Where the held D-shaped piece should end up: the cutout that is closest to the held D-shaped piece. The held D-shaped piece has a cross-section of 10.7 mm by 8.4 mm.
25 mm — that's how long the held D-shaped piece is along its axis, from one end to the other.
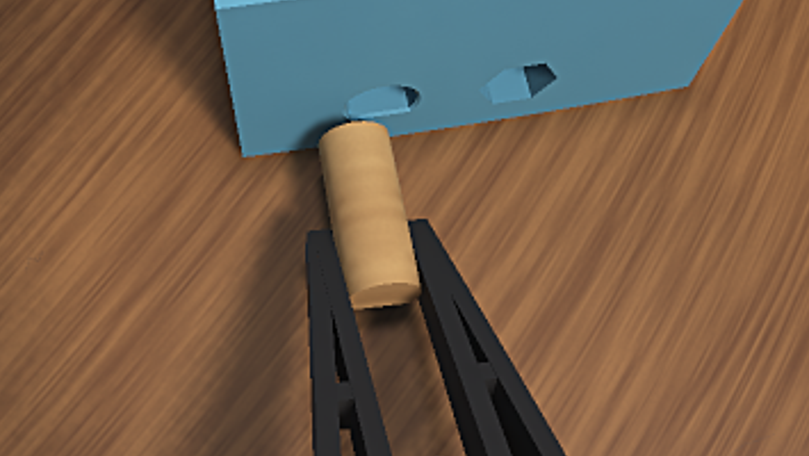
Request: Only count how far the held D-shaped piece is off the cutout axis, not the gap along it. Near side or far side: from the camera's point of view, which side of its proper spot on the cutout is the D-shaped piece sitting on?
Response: Far side
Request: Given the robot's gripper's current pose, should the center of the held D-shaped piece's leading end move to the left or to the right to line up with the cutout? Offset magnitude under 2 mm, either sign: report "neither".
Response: Right
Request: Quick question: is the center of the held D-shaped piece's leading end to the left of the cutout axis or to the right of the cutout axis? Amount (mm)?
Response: Left, 5.1 mm
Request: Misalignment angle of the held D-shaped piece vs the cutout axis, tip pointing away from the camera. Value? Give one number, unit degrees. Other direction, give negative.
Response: 6
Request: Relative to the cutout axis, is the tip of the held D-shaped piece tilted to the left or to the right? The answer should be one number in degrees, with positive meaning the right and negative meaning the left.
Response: -1
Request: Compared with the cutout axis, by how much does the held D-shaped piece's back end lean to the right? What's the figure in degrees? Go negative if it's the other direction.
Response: 1
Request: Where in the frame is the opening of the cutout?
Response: (381, 105)
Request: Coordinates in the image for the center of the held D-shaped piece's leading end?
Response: (353, 140)
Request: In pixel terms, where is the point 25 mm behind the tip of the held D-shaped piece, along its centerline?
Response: (382, 295)
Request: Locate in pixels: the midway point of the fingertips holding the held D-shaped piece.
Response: (366, 236)
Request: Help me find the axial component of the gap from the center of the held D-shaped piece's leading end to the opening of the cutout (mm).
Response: 4.0 mm
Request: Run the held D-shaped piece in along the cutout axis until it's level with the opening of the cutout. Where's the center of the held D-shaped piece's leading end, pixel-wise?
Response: (349, 116)
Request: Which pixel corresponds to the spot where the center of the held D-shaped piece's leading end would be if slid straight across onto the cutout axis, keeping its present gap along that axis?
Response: (386, 129)
